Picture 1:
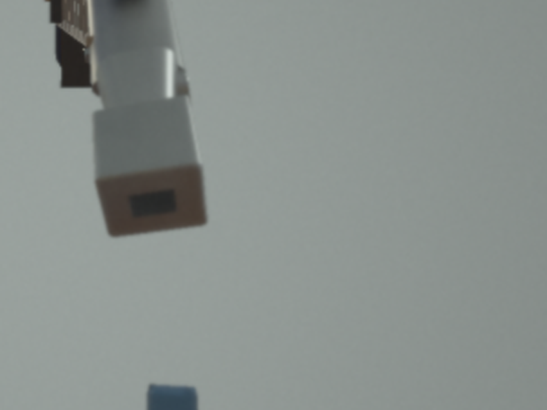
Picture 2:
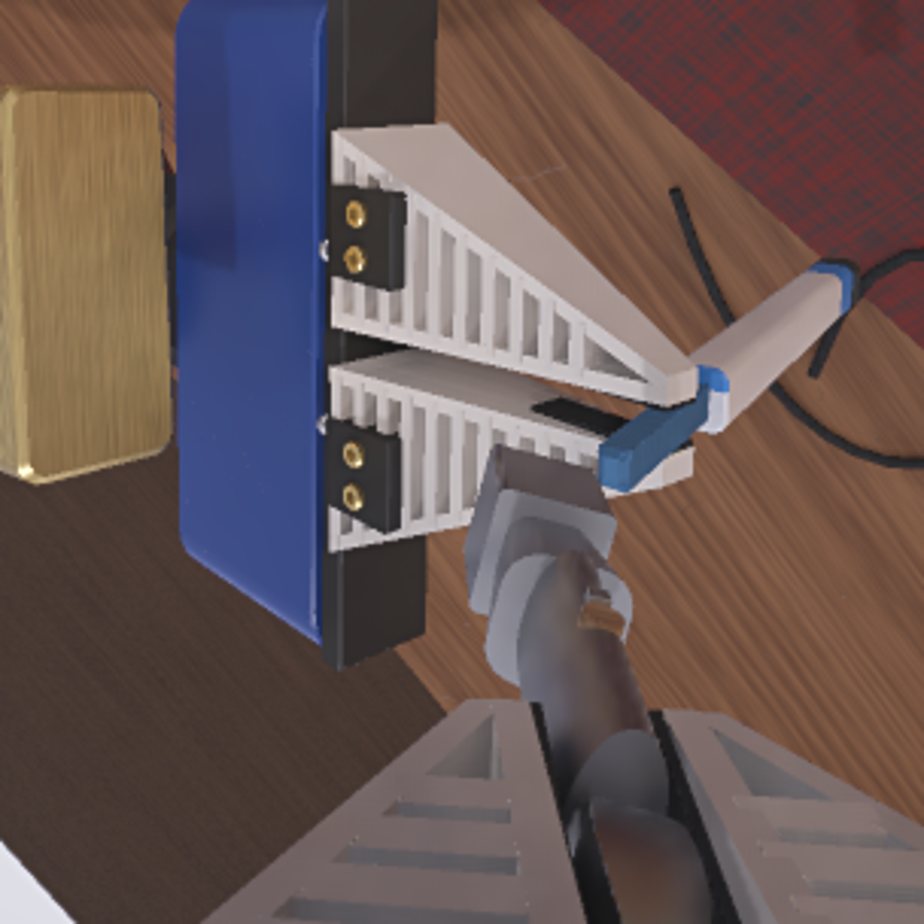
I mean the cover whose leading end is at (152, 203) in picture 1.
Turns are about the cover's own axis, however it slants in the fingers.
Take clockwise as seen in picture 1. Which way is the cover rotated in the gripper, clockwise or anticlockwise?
Anticlockwise

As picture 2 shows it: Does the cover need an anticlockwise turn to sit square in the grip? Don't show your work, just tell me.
Yes
